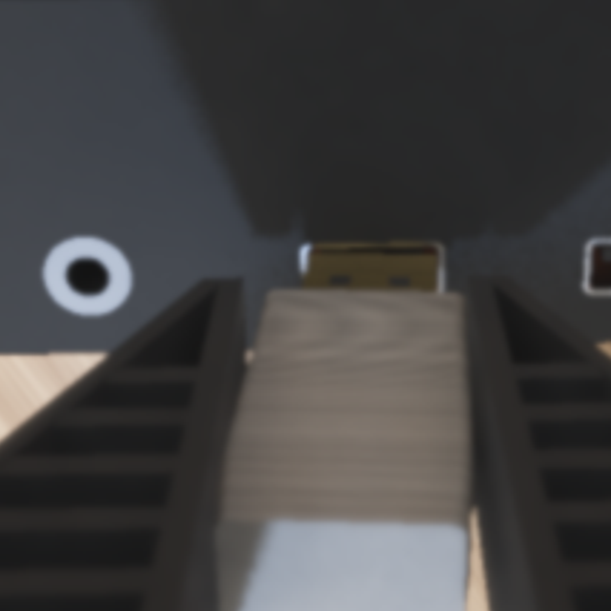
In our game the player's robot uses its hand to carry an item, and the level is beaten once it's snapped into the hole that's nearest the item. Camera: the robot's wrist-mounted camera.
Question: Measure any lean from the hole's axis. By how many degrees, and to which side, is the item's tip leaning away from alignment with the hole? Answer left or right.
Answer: 4 degrees, right

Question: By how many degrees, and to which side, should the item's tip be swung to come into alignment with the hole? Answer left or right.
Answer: 4 degrees, left
